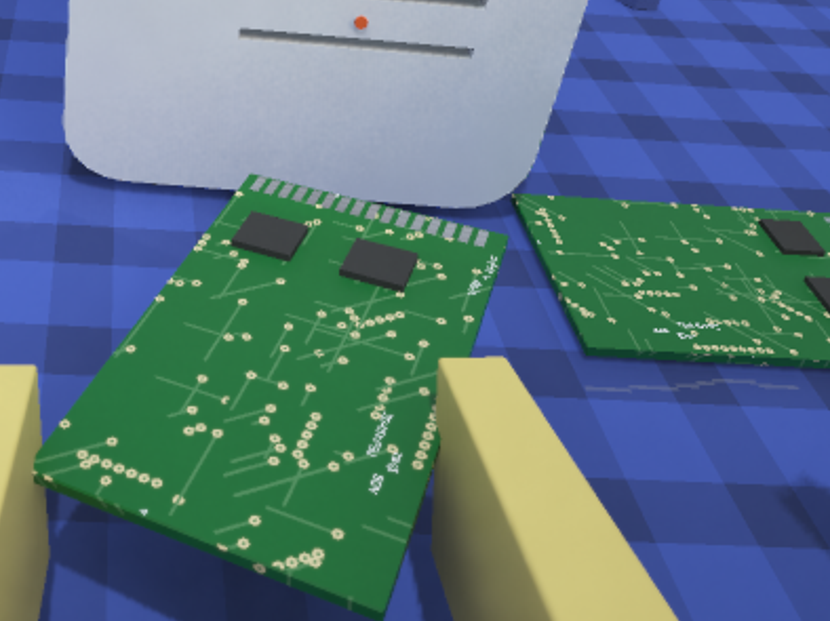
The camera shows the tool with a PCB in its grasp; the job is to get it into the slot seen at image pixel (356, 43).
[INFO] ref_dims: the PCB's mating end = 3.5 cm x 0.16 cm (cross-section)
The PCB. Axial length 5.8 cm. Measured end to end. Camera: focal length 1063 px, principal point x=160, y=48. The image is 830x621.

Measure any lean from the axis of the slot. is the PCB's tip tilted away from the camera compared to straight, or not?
yes
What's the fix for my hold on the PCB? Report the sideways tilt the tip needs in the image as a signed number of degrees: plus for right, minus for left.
-23°
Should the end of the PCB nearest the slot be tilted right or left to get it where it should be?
left
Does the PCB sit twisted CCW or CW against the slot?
It sits twisted 7° CCW.
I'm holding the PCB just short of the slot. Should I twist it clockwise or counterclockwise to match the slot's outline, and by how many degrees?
Clockwise, 7 degrees.
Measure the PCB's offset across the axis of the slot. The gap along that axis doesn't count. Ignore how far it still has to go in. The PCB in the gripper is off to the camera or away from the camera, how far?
Away from the camera, 9.7 mm.
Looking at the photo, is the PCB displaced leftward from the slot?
Yes
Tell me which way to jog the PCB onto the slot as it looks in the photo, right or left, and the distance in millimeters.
Right, 3.8 millimeters
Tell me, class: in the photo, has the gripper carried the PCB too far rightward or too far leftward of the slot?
It has carried it too far leftward.
